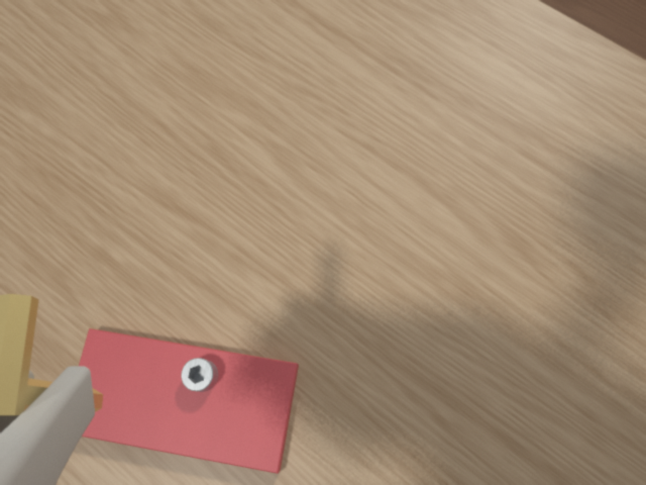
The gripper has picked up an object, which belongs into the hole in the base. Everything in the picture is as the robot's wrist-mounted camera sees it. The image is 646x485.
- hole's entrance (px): (196, 374)
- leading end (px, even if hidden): (91, 401)
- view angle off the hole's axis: 16.5°
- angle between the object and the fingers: 30.7°
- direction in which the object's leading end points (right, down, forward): [-0.08, 0.29, 0.95]
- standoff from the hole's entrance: 84 mm
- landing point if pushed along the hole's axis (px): (183, 404)
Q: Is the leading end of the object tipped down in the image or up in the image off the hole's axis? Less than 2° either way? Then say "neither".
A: neither
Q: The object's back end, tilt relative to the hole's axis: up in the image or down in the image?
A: up
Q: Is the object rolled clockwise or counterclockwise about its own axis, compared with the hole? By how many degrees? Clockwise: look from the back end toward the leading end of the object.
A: counterclockwise, 10.3°
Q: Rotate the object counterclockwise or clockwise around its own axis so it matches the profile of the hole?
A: clockwise
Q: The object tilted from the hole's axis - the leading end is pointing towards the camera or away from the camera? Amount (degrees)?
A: away, 8.5°
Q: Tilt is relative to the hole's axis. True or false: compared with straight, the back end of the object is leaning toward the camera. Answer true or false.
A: true
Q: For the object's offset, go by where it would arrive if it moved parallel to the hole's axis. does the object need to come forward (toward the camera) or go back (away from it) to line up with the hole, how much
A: forward, 4 mm
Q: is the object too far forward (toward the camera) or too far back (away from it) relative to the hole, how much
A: too far back, 4 mm
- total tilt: 8.6°
